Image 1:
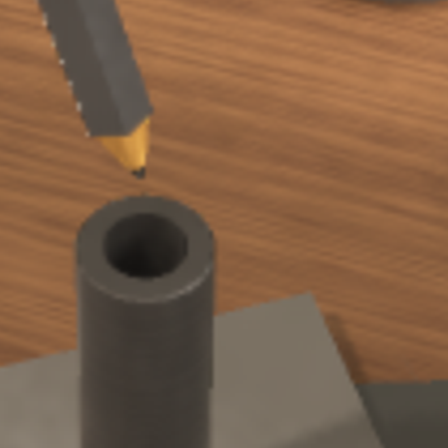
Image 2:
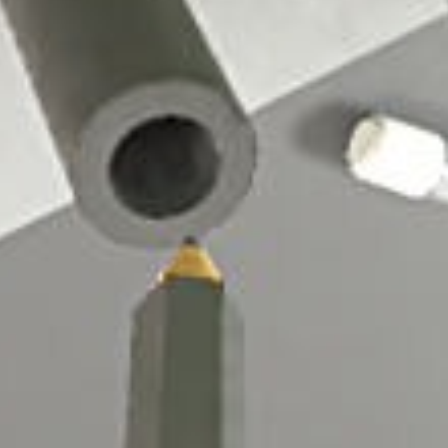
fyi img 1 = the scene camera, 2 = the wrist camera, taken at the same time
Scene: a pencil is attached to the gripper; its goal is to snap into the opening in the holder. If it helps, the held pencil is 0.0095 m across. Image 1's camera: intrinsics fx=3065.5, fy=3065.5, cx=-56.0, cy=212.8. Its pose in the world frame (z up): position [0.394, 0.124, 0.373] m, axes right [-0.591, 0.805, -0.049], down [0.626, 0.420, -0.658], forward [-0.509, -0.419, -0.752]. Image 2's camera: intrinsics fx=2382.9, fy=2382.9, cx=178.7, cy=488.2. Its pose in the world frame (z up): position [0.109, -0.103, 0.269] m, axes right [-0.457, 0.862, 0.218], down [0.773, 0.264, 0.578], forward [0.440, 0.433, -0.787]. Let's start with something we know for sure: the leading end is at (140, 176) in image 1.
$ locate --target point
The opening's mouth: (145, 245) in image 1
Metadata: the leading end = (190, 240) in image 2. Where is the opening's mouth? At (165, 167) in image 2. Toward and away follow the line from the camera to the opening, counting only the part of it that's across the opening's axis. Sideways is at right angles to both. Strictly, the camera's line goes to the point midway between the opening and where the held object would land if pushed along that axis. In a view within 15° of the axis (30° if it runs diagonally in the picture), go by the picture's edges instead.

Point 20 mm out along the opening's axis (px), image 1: (145, 139)
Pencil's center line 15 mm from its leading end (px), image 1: (110, 95)
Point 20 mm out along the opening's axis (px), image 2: (214, 277)
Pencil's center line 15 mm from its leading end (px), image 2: (188, 335)
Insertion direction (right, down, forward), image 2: [-0.22, -0.58, 0.79]
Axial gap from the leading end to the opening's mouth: 13 mm
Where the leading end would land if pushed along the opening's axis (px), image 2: (159, 170)
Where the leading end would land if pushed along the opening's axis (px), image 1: (140, 246)

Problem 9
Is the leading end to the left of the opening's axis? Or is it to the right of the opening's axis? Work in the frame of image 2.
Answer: Left

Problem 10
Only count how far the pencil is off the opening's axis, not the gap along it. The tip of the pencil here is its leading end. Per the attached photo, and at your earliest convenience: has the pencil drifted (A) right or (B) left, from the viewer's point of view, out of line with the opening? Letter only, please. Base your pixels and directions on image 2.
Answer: B

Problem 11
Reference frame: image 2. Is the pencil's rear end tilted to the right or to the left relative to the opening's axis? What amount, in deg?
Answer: Left, 13.2 deg

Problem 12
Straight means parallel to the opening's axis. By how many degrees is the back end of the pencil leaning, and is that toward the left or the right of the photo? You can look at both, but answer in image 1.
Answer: 13.7°, toward the left.

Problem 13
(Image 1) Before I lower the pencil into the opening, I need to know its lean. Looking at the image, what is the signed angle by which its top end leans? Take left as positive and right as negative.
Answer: 13.7°
